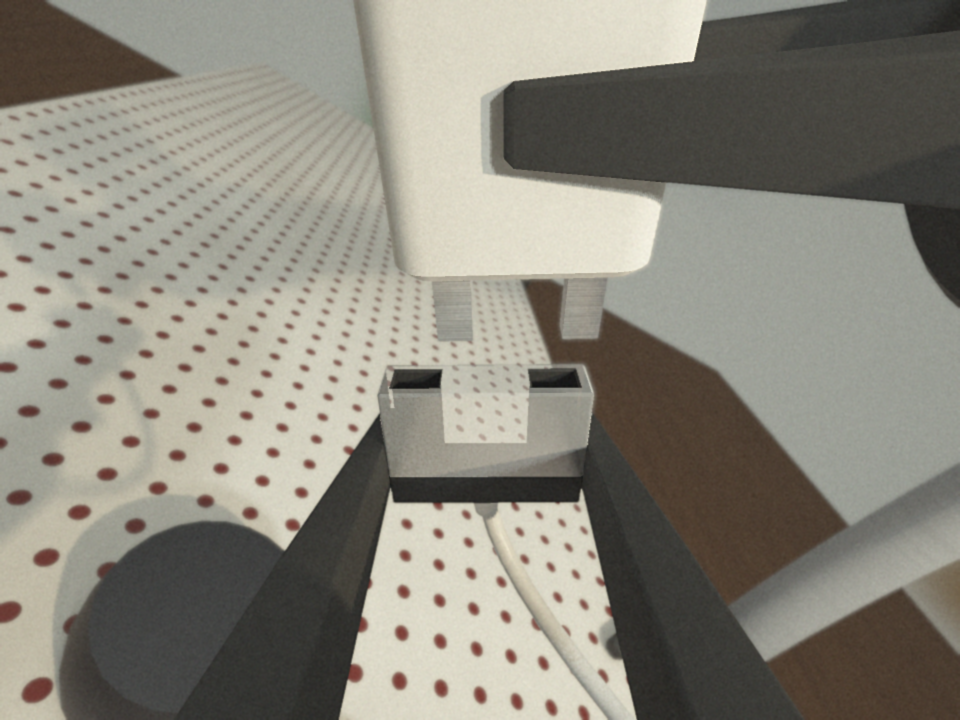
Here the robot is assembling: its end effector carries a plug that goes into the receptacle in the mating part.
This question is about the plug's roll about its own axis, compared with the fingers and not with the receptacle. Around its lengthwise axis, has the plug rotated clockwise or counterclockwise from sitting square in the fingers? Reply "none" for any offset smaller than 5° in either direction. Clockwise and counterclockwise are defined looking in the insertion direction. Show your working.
Across its tip, its midline runs from (438, 336) to (595, 333)
Square in the fingers, that would run from (438, 336) to (595, 333)
So it's rolled about 0°
=> none
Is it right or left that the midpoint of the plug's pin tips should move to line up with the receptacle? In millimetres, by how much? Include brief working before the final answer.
Tip at (516, 335), receptacle at (485, 378)
Gap along the axis ≈ 1.1 mm
Pushed straight in, it lands at (516, 340)
Its miss has a component of 30.9 px right
Scale that way ≈ 5.86 px/mm
Offset = 30.9 / 5.86 = 5.3 mm
=> left, 5.3 mm
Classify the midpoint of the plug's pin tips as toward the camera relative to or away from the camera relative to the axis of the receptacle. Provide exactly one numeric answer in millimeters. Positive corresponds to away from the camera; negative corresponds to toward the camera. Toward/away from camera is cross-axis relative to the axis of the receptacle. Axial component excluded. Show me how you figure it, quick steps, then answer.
Tip at (516, 335), receptacle at (485, 378)
Gap along the axis ≈ 1.1 mm
Pushed straight in, it lands at (516, 340)
Its miss has a component of 38.0 px away from the camera
Scale that way ≈ 3.03 px/mm
Offset = 38.0 / 3.03 = 12.5 mm
=> 12.5
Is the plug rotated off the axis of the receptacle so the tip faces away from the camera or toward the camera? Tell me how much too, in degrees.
away, 9°
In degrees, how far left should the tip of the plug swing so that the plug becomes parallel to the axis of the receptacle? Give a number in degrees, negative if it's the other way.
1
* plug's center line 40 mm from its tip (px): (523, 85)
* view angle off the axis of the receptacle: 56°
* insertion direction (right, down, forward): [0.01, 0.85, 0.52]
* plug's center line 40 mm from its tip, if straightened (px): (525, 79)
